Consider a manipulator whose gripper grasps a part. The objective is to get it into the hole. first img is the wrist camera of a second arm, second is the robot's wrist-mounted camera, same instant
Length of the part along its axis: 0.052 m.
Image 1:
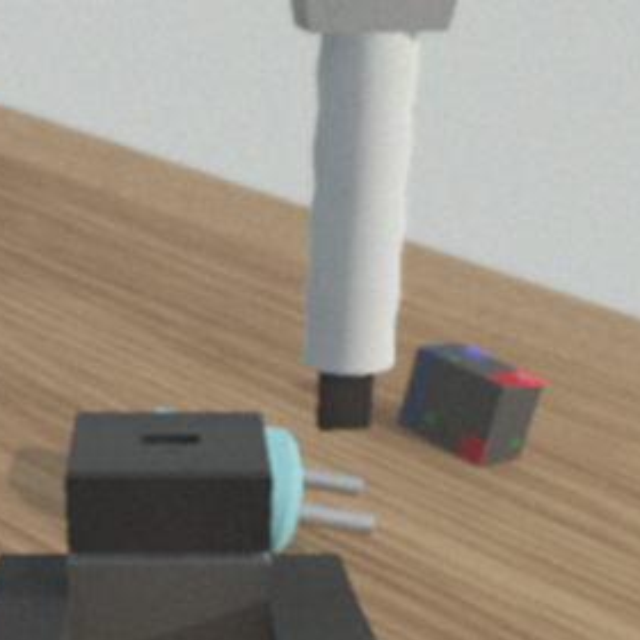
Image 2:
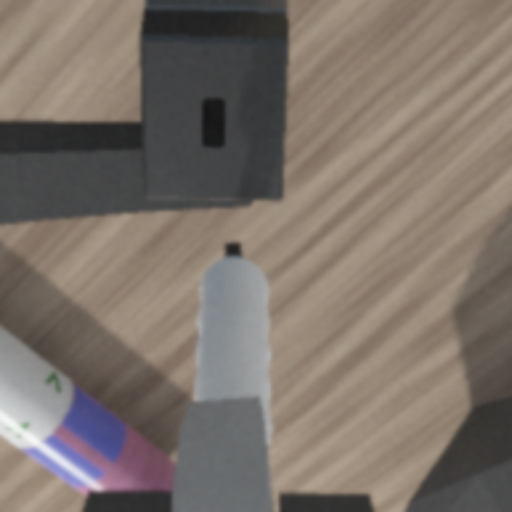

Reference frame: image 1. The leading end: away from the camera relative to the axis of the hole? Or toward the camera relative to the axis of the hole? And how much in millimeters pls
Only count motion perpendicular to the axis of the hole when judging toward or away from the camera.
2.9 mm away
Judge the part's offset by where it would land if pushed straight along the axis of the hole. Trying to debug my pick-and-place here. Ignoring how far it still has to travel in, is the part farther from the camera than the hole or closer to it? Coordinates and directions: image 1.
Farther
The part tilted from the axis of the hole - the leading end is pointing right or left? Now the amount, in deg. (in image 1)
0°
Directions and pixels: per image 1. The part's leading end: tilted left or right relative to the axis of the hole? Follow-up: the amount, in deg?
0°
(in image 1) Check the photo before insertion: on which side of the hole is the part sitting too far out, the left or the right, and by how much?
The right, 12.8 mm
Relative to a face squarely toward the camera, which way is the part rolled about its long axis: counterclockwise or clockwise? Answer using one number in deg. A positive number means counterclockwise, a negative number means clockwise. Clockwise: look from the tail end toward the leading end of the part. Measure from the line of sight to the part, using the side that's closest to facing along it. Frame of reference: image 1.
15
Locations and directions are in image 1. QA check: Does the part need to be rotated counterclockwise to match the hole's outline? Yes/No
No
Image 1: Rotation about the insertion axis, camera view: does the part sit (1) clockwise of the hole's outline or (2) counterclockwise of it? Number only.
2
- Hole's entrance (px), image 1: [169, 439]
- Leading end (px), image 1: [342, 427]
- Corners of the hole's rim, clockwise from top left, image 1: [138, 434], [199, 434], [200, 444], [138, 444]
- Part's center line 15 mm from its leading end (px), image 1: [356, 226]
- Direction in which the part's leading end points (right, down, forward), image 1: [0.00, 0.89, 0.46]
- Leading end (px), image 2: [234, 260]
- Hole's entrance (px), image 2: [213, 123]
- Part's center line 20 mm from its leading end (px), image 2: [232, 388]
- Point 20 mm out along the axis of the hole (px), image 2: [208, 240]
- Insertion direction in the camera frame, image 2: [-0.01, -0.62, 0.79]
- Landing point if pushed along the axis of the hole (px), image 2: [234, 260]
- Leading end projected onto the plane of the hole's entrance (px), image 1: [342, 429]
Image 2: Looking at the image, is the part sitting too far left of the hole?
No
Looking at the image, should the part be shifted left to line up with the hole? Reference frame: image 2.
Yes
